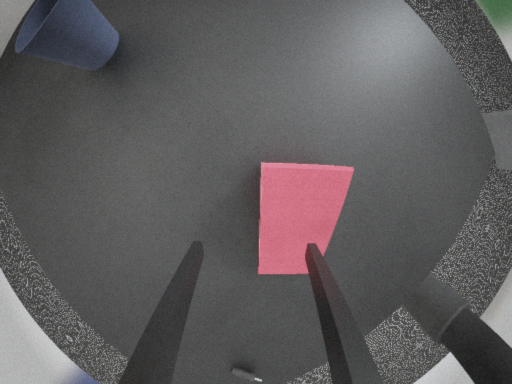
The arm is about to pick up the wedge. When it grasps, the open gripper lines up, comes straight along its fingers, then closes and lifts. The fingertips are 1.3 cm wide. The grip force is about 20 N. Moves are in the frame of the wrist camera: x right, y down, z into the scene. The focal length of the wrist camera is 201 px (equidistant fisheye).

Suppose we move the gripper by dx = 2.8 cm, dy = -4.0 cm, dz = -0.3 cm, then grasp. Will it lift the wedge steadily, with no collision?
Yes.
